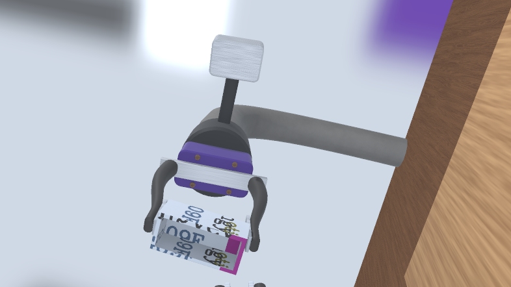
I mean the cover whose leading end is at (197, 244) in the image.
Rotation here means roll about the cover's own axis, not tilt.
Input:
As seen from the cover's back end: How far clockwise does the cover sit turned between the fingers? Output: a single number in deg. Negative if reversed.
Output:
-4
